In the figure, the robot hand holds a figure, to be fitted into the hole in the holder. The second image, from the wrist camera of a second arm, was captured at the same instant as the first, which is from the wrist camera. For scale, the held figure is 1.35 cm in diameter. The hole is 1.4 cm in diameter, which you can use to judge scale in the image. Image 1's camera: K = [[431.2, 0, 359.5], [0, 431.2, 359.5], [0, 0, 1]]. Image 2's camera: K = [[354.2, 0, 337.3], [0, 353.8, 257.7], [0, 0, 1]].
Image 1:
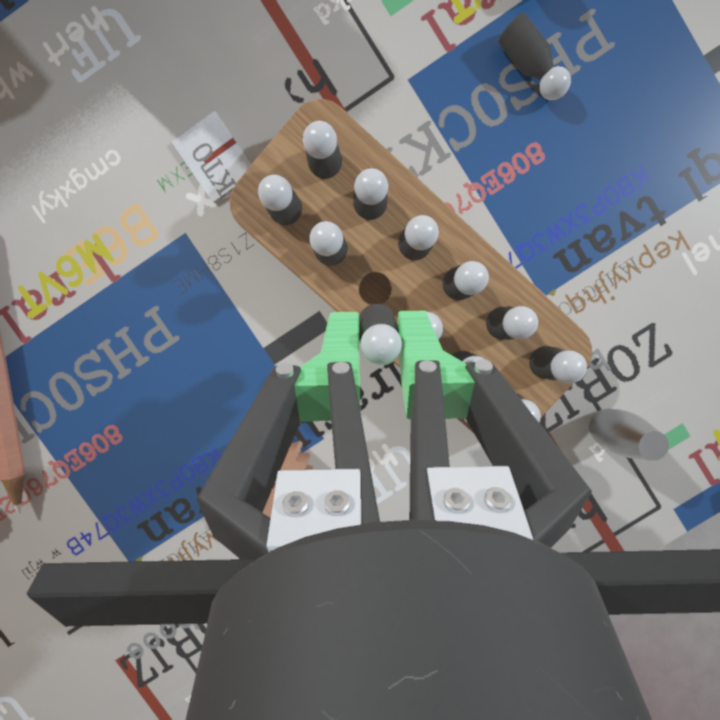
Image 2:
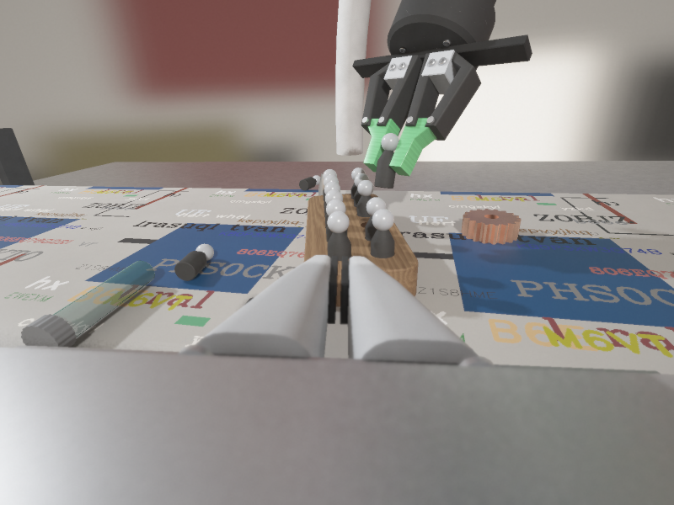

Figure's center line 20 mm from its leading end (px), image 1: (379, 335)
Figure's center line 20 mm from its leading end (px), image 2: (387, 158)
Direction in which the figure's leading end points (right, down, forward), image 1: [-0.01, -0.31, 0.95]
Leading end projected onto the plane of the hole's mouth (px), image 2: (383, 220)

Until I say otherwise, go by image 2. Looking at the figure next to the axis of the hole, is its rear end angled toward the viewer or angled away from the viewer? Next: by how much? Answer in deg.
11° away

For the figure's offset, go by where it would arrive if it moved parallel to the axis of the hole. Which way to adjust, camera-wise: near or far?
Near.

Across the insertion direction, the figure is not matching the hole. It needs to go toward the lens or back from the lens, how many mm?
Toward the lens, 10.7 mm.
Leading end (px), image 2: (383, 187)
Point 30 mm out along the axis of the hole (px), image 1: (377, 281)
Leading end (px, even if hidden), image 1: (376, 321)

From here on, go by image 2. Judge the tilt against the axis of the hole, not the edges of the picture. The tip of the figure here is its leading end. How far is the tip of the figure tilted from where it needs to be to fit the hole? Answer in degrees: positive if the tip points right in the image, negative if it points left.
-8°

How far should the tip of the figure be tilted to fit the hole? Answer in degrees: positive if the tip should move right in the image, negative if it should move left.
+8°
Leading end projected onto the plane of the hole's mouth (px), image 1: (374, 322)
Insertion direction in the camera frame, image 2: [0.04, 0.91, 0.42]
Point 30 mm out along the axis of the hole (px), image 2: (370, 182)
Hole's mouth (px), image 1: (375, 288)
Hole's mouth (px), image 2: (370, 225)
